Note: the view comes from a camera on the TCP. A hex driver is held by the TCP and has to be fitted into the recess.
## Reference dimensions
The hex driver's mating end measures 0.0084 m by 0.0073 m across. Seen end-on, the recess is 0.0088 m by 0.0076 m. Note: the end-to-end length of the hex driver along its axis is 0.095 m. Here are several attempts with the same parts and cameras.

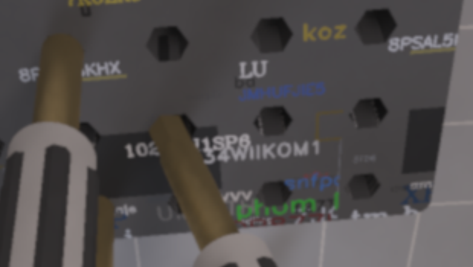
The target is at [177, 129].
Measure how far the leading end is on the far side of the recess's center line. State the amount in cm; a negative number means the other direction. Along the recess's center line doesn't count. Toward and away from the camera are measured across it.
-0.13
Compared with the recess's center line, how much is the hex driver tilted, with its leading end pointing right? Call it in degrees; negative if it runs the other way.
-14
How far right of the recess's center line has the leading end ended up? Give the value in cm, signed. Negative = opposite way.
-0.23
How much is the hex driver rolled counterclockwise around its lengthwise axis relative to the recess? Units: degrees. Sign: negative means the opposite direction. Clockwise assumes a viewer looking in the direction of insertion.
-14
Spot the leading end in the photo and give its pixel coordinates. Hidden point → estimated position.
[166, 128]

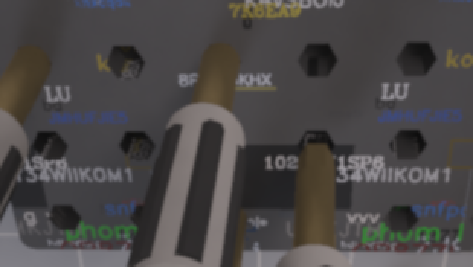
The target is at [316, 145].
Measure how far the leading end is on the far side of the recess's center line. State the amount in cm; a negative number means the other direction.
0.00
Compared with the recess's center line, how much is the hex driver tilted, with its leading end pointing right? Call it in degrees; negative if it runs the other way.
0
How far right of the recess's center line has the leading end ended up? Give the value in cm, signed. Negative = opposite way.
0.00
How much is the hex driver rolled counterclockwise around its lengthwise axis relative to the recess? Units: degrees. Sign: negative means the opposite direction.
0
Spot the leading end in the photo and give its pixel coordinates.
[315, 157]

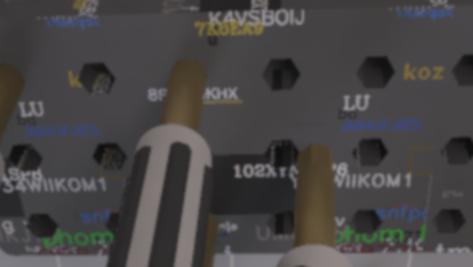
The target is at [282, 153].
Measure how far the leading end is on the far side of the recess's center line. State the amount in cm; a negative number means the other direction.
-0.56
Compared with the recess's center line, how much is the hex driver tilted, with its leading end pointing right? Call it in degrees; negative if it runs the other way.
2
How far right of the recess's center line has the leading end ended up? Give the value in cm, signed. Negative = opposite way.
0.78
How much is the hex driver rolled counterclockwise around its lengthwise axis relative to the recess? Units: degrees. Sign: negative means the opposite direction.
-16
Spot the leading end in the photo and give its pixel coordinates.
[315, 157]

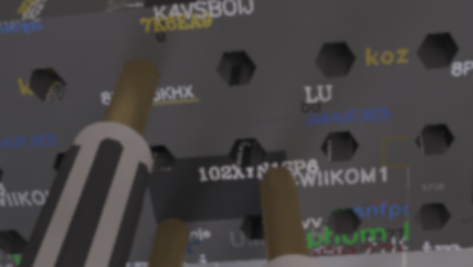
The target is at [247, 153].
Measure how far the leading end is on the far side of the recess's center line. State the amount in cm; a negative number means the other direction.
0.53
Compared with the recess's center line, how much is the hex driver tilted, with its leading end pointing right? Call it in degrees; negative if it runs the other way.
-6
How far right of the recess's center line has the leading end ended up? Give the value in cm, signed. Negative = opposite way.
0.75
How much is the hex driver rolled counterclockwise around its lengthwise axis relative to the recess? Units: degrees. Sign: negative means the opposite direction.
-4
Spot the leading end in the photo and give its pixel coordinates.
[277, 180]
